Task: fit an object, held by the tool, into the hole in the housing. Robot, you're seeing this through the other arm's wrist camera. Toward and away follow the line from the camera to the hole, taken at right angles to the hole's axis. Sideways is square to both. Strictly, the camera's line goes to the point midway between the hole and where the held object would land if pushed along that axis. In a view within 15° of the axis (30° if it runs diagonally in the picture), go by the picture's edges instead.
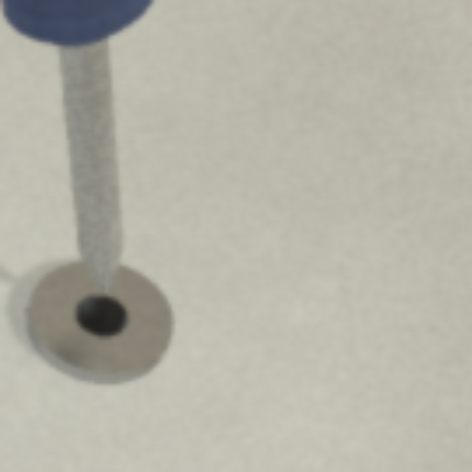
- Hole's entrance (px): (101, 315)
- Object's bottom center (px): (105, 291)
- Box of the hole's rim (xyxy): [74, 294, 128, 337]
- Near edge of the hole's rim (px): (94, 335)
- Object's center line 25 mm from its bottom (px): (84, 63)
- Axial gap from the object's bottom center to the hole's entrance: 3.5 mm
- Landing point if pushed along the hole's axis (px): (95, 317)

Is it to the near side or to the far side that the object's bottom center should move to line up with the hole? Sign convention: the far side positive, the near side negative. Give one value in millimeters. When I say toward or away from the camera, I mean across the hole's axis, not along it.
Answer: +0.4

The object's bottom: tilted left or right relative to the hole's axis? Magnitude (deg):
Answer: Right, 16°

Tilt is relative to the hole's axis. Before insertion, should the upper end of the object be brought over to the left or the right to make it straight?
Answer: right
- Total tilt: 16°
